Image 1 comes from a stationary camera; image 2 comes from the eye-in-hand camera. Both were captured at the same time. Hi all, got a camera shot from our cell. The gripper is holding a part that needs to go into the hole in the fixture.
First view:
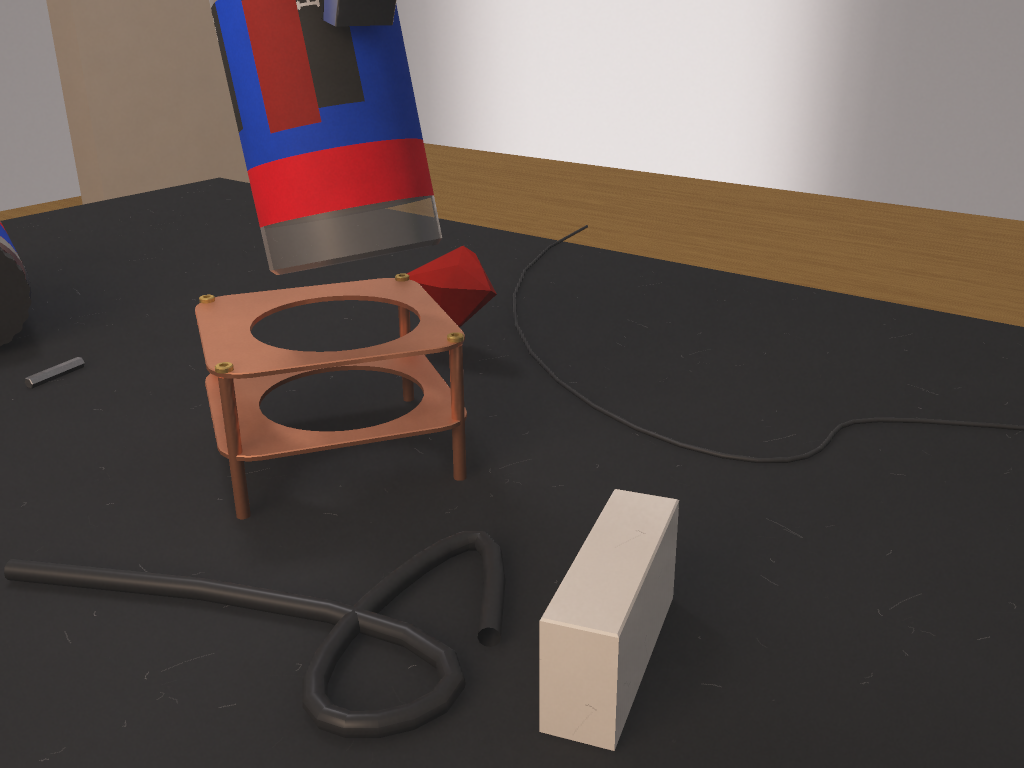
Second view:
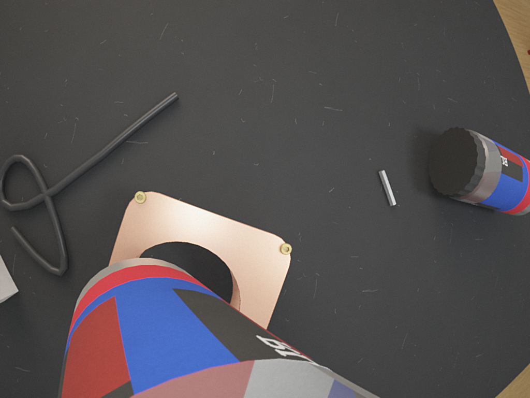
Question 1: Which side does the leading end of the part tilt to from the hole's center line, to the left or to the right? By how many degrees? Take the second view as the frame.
Left, 16°
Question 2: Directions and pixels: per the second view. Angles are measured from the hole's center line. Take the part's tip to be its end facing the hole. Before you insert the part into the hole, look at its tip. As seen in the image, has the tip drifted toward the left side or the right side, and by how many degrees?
The left side, 16 degrees
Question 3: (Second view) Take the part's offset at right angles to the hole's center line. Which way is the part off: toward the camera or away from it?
Away from the camera, 8 mm.
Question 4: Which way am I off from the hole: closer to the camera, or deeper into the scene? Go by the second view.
Deeper into the scene.
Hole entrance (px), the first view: [336, 321]
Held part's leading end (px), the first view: [358, 259]
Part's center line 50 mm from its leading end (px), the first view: [329, 121]
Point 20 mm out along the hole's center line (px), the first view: [332, 271]
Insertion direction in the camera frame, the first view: [0.01, 0.92, 0.39]
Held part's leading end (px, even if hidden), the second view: [144, 327]
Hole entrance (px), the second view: [179, 302]
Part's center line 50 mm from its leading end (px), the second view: [170, 388]
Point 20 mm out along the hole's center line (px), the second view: [177, 315]
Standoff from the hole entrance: 0.027 m
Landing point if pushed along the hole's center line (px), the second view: [152, 308]
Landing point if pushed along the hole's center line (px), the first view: [363, 329]
